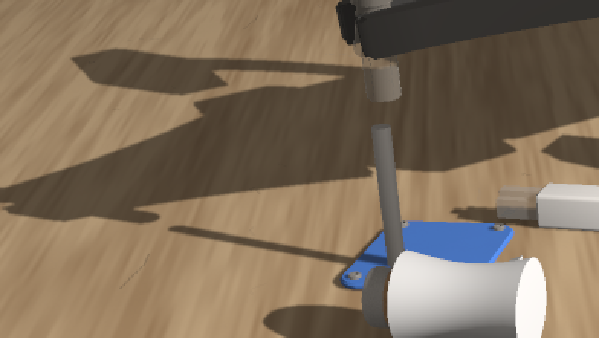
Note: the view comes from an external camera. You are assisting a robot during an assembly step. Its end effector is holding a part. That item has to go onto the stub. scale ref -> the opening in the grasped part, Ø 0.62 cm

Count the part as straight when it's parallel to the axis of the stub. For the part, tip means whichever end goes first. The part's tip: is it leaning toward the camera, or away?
away

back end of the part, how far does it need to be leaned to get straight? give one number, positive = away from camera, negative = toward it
+7°

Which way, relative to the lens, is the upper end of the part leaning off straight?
Toward the lens

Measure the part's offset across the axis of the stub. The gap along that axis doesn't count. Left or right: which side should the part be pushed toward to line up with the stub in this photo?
left

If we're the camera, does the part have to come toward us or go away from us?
toward us

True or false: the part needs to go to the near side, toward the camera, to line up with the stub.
True
